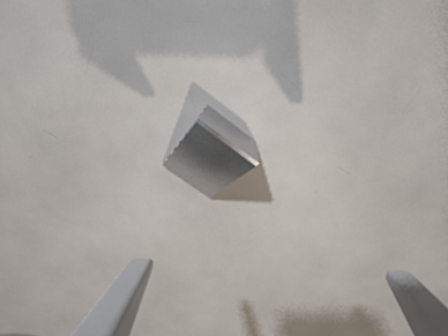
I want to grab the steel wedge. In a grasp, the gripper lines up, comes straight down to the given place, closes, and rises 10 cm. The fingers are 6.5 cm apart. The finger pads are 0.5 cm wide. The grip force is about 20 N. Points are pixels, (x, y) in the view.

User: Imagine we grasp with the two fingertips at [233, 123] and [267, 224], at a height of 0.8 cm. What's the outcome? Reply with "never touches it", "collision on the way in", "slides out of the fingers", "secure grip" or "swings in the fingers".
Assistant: collision on the way in
